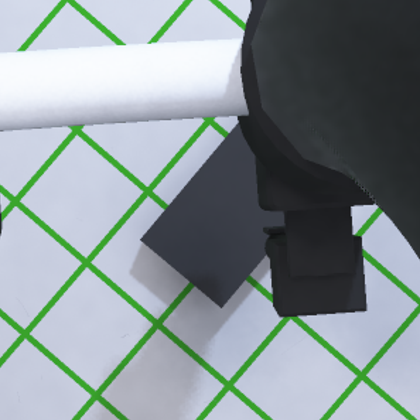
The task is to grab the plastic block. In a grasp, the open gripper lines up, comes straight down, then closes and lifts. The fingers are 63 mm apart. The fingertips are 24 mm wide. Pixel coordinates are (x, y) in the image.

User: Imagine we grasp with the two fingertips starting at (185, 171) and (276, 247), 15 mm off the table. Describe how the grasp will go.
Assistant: It's held firmly, and lifts cleanly.
